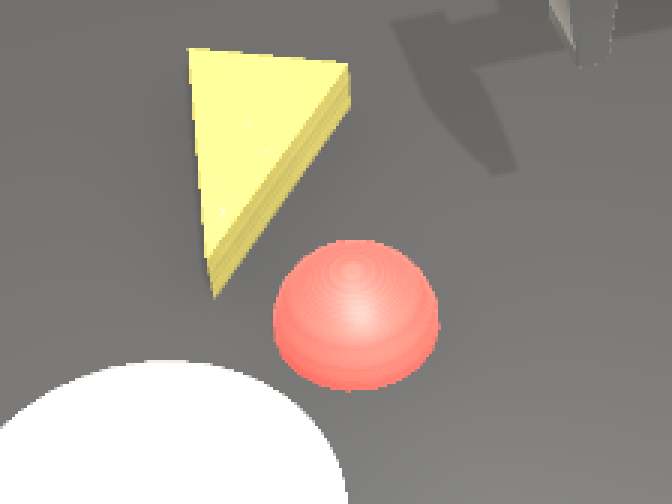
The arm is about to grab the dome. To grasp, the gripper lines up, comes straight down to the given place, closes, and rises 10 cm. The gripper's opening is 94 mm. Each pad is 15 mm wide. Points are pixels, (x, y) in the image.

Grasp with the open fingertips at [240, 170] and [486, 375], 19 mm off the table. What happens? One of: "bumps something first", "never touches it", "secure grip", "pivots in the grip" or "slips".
slips
